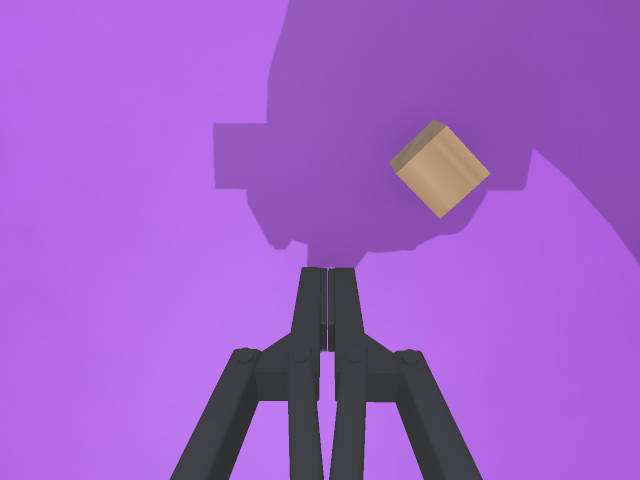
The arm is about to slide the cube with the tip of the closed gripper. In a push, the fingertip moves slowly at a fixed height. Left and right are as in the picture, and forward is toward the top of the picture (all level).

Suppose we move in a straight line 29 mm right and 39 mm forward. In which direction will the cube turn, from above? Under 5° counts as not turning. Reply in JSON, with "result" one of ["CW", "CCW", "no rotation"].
{"result": "CW"}

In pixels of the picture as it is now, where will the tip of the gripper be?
(420, 168)

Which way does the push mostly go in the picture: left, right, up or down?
up

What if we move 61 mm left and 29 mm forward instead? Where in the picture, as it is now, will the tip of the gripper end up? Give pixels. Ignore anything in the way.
(138, 199)
